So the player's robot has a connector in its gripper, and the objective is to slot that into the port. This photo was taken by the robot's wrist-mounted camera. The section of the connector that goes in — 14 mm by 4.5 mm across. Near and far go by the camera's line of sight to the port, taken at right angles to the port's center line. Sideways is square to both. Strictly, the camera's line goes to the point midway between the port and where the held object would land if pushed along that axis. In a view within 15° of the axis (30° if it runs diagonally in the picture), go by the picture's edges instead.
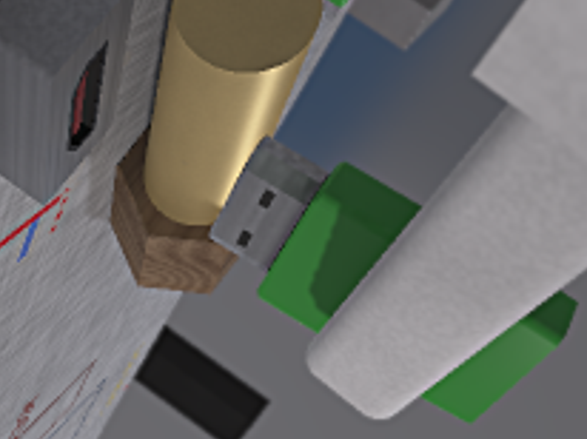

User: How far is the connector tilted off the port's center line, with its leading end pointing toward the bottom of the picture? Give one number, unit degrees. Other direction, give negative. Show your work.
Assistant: Leading end at (232, 191)
30 mm back along its center line: (445, 320)
If it were straight, that would be at (436, 334)
The difference has a component of 17.5 px toward the top of the picture
At about 9.34 px/mm, that's 17.5 / 9.34 = 1.9 mm
Its rear end leans asin(1.9 / 30) = 4° that way, so its leading end points toward the bottom of the picture
Final answer: 4
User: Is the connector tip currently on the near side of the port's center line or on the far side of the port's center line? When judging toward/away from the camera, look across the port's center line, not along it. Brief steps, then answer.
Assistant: Leading end at (232, 191), port at (85, 105)
Gap along the axis ≈ 19.8 mm
Pushed straight in, it lands at (104, 101)
Its miss has a component of 14.4 px to the far side
Scale that way ≈ 2.46 px/mm
Offset = 14.4 / 2.46 = 5.9 mm
Final answer: far side
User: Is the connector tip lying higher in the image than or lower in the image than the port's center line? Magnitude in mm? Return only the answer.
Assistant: higher, 1.6 mm
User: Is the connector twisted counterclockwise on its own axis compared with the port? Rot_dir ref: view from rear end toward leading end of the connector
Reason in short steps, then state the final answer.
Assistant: Across its leading end, its midline runs from (210, 235) to (257, 143)
Matched to the port, that would run from (219, 222) to (247, 157)
So it's rolled about 22° clockwise
Final answer: no
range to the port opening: 12.2 cm
